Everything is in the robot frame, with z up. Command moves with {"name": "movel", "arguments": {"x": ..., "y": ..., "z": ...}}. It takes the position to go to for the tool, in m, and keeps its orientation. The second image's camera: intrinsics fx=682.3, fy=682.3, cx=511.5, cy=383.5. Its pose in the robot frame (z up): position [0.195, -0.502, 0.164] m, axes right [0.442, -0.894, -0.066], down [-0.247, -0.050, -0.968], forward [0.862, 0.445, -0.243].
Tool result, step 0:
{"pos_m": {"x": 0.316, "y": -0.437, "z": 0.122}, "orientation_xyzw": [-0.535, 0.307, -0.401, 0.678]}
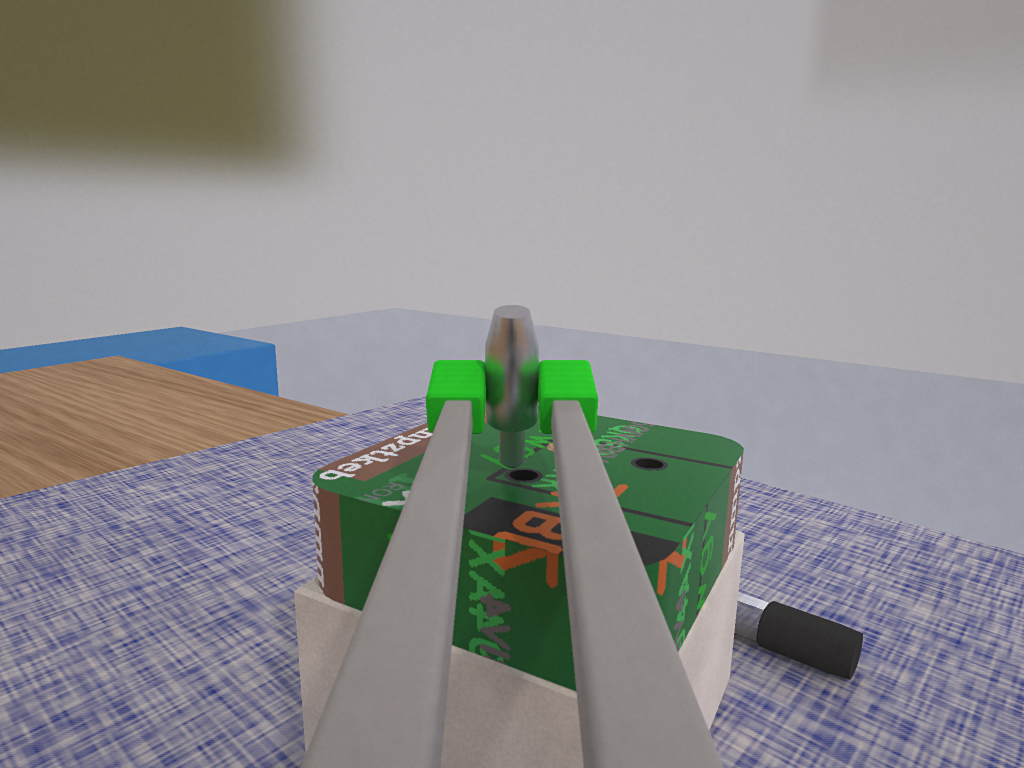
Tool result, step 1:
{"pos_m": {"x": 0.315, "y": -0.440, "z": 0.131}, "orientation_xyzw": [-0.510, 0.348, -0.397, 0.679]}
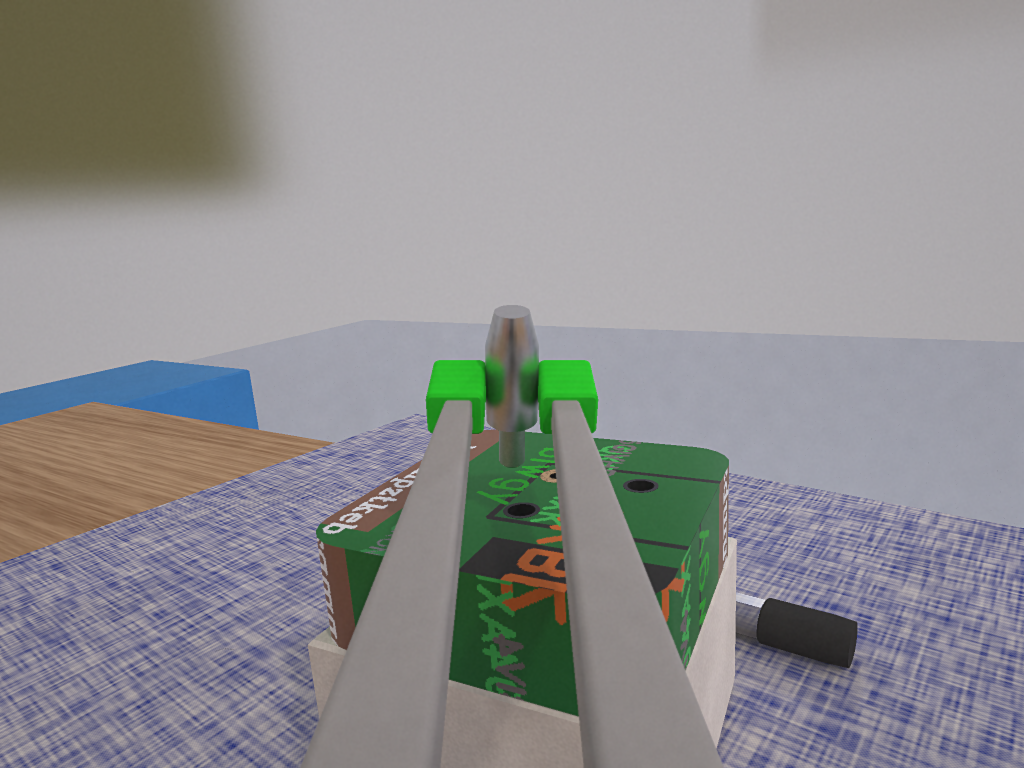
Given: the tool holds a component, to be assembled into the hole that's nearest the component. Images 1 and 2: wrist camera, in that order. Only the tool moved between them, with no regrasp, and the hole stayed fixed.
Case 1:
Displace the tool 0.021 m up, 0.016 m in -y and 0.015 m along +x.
{"name": "movel", "arguments": {"x": 0.330, "y": -0.456, "z": 0.152}}

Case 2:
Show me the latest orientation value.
[-0.510, 0.348, -0.397, 0.679]
